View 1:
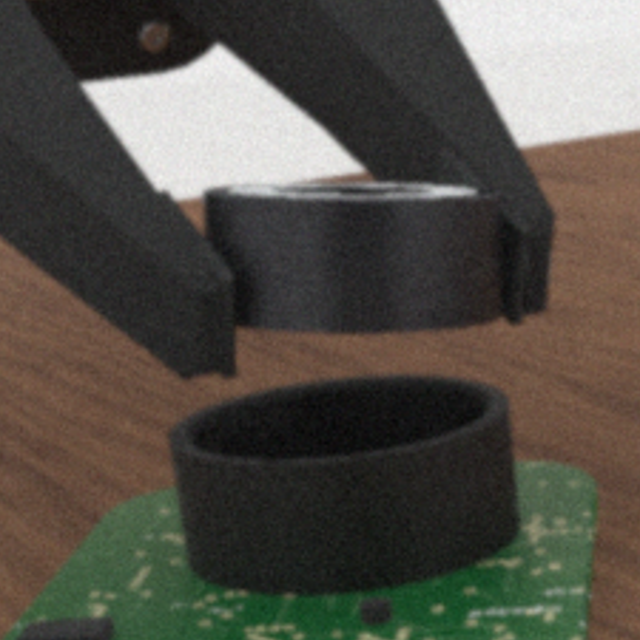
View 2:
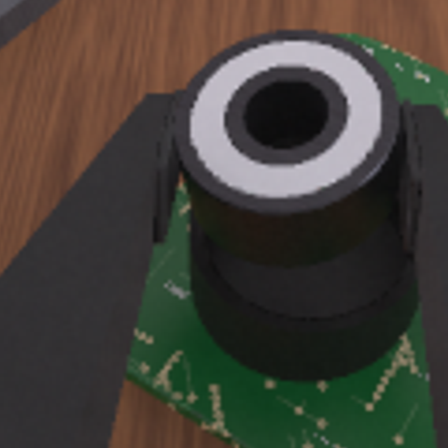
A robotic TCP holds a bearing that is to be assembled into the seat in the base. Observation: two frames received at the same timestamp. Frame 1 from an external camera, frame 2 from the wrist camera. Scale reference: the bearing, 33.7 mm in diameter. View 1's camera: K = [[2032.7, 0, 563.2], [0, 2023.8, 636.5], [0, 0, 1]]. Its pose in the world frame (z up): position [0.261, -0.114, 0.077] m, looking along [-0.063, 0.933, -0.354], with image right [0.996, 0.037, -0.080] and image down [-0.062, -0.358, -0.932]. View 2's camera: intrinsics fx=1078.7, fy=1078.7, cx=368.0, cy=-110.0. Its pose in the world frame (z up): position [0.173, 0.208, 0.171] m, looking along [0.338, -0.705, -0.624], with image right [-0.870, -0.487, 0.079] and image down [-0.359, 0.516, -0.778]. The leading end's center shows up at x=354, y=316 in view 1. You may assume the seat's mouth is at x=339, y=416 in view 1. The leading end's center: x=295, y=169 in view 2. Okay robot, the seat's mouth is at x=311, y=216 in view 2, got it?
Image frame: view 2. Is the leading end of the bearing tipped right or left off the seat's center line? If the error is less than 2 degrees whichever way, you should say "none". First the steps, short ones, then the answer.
Leading end at x=295, y=169
10 mm back along its center line: x=289, y=130
If it were straight, that would be at x=297, y=128
The difference has a component of 8.2 px left
At about 6.63 px/mm, that's 8.2 / 6.63 = 1.2 mm
Its back end leans asin(1.2 / 10) = 7° that way, so its leading end points right
=> right
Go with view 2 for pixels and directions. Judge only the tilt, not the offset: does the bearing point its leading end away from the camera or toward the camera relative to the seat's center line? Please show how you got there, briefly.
If it were straight, the bearing would be seen about 37° from end-on
It's seen about 35° from end-on
Its back end leans 37 - 35 = 2° toward the camera, so its leading end points away from the camera
=> away
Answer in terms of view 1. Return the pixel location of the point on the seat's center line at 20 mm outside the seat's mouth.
x=318, y=245
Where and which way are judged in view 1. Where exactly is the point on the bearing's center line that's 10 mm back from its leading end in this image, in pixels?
x=353, y=228
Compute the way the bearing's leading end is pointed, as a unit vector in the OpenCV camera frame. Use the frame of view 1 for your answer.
[-0.01, 0.96, 0.27]
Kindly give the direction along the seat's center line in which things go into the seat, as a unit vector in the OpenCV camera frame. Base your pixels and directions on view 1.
[0.08, 0.93, 0.35]
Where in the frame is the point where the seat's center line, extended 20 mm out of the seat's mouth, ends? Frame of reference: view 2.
x=317, y=138
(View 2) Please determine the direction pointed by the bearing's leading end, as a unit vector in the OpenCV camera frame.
[0.05, 0.75, 0.66]
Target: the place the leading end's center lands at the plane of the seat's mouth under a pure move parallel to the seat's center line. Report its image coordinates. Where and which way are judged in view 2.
x=292, y=212
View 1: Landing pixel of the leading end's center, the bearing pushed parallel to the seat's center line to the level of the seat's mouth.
x=366, y=412
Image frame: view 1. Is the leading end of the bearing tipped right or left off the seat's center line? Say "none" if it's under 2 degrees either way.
left
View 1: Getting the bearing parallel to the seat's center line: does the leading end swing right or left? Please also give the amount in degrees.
right, 6 degrees
